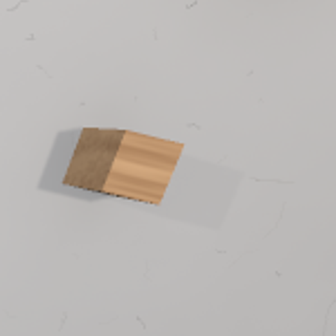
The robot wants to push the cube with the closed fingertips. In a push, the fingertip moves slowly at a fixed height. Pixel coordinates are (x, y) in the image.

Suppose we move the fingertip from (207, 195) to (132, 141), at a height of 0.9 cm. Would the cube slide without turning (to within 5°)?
No
